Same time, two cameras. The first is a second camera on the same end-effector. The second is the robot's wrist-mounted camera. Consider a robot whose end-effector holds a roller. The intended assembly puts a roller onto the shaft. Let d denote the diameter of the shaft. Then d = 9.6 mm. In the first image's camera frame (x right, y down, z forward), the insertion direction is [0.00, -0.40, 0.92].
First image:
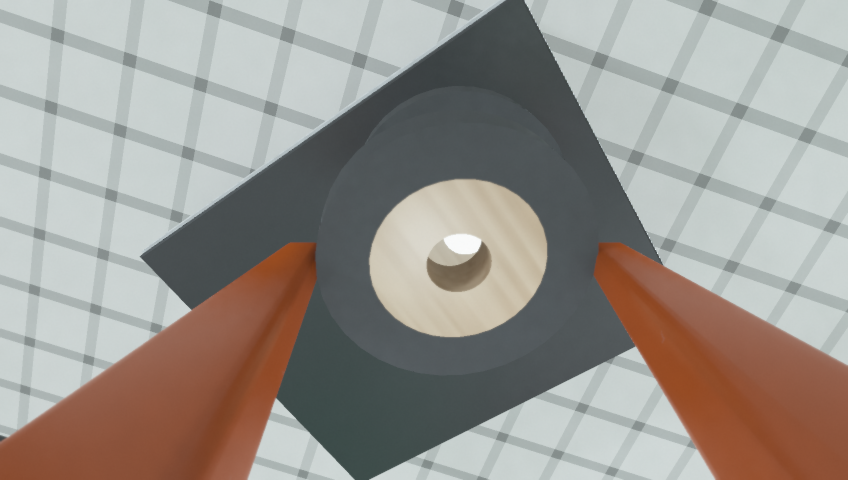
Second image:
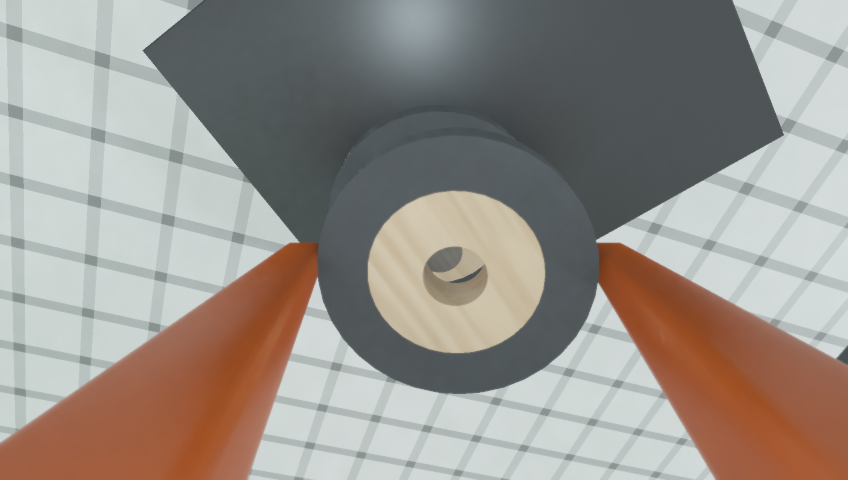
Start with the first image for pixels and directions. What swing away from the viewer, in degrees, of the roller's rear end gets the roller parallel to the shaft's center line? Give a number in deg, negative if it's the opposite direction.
-4
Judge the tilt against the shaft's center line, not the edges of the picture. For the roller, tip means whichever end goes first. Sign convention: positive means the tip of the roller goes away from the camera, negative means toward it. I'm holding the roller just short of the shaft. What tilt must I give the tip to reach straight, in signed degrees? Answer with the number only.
4
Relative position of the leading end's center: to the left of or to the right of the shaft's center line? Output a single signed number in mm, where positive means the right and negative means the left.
-3.2
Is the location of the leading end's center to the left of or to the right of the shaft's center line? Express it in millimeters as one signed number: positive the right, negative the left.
-3.2
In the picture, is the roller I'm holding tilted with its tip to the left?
Yes
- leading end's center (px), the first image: [451, 239]
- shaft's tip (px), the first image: [466, 233]
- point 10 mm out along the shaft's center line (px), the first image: [470, 253]
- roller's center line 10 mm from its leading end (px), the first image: [458, 262]
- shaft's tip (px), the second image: [440, 252]
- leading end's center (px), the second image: [455, 256]
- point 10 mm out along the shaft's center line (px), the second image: [442, 273]
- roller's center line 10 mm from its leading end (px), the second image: [455, 275]
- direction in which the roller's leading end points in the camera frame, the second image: [0.08, -0.35, 0.93]
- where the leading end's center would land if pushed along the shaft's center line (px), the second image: [454, 251]
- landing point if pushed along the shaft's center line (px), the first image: [450, 234]
